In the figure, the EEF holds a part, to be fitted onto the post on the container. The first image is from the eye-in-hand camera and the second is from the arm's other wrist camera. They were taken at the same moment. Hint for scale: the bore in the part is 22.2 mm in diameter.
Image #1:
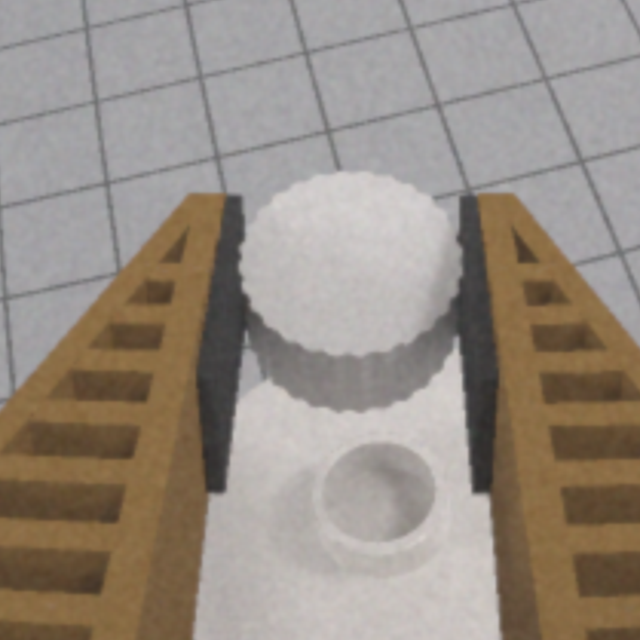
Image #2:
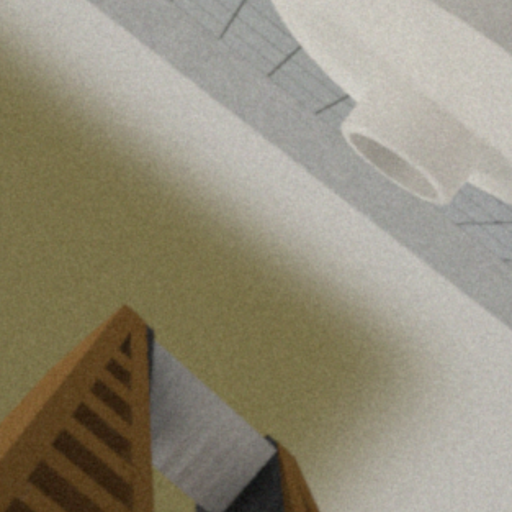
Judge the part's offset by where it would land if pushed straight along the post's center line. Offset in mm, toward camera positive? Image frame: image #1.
-1.3 mm
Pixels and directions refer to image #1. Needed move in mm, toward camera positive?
1.3 mm
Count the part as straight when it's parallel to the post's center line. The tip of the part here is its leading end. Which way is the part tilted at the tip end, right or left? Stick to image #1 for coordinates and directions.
Left
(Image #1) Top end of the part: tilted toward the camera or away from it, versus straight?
Toward
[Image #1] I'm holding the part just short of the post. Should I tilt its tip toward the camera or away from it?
Toward the camera.
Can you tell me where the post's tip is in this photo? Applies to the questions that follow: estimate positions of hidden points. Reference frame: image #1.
(378, 491)
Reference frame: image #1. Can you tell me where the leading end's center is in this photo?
(352, 320)
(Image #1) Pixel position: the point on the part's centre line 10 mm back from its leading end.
(351, 276)
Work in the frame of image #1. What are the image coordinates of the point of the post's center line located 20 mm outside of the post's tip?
(365, 429)
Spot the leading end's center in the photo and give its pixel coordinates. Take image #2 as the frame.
(213, 392)
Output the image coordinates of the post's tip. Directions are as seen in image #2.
(393, 166)
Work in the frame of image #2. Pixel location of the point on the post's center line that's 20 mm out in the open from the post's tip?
(317, 266)
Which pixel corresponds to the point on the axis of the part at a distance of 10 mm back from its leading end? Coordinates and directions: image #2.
(171, 440)
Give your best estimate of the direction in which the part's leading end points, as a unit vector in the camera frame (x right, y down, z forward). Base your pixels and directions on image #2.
[0.66, -0.74, 0.09]
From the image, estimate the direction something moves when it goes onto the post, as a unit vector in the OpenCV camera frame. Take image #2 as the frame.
[0.60, -0.80, 0.04]
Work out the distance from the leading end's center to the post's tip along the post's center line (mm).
45.9 mm
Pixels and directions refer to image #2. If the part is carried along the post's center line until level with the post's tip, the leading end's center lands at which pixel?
(385, 162)
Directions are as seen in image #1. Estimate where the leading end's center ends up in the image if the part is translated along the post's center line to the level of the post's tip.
(384, 482)
